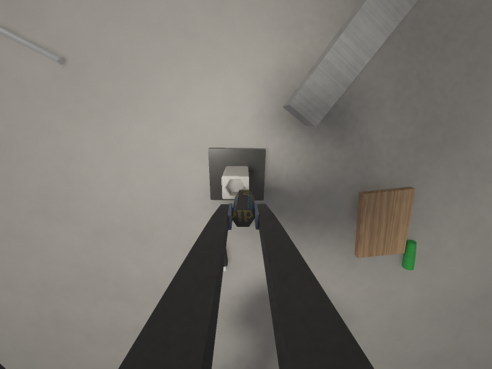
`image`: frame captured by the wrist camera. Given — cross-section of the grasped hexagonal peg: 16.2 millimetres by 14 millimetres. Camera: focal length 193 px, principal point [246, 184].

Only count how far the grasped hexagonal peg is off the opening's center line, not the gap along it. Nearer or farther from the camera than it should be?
farther
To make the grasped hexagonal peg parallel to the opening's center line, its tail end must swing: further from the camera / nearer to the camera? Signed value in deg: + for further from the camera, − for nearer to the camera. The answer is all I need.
-2
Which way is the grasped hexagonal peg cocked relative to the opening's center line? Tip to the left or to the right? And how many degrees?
2° right
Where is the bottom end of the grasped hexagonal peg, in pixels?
[244, 197]
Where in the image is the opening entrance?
[235, 188]
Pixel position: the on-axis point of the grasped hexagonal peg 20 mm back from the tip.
[243, 208]
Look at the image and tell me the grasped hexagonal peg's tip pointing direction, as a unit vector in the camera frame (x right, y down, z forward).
[0.03, -0.34, 0.94]
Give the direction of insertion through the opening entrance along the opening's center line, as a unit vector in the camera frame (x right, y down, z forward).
[-0.01, -0.31, 0.95]
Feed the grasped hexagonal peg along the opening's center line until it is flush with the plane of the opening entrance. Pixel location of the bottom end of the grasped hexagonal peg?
[244, 195]
